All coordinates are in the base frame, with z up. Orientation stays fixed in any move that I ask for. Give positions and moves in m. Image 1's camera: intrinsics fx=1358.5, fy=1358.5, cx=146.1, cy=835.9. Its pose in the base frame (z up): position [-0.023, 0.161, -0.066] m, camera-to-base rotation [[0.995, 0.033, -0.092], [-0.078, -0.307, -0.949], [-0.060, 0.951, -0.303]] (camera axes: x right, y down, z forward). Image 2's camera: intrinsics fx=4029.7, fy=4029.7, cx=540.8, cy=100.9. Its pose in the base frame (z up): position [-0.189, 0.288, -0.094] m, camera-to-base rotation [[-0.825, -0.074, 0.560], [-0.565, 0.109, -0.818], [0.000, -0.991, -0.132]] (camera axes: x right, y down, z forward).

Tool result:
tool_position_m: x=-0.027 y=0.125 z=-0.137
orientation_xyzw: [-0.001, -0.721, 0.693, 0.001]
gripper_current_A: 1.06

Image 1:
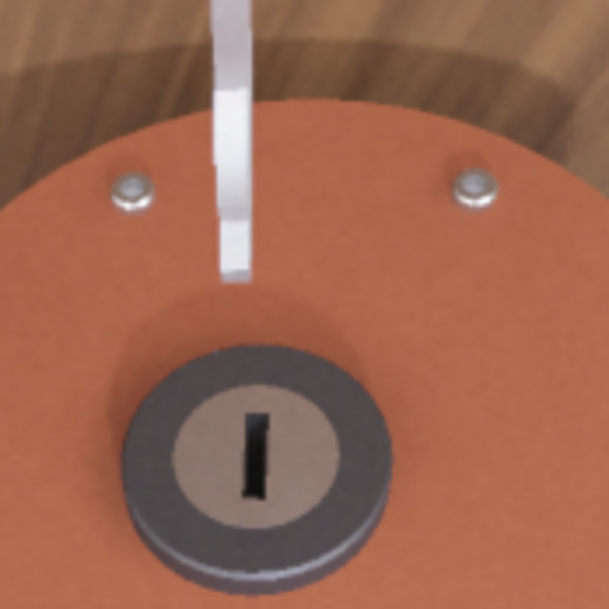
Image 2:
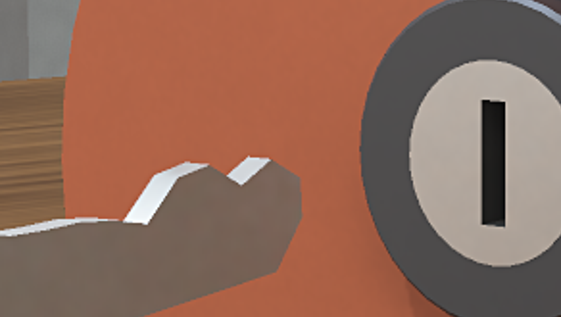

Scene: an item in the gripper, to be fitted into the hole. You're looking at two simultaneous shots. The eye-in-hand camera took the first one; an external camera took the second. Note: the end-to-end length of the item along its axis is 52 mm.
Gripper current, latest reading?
1.06 A
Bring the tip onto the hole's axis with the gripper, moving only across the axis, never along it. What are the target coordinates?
x=-0.026 y=0.125 z=-0.138
